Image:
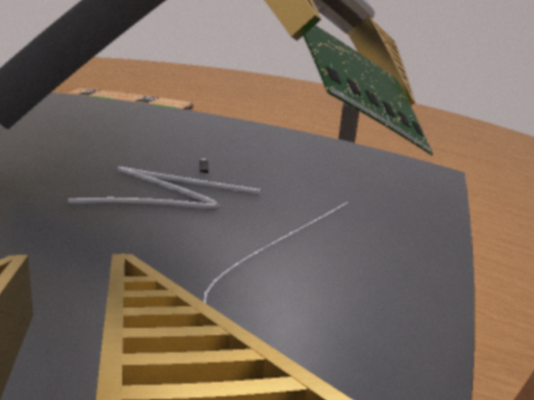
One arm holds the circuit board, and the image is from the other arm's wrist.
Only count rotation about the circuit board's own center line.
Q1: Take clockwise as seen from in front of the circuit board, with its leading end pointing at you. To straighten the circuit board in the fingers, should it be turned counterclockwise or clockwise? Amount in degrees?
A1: 6° clockwise
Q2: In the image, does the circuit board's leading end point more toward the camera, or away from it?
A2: Toward
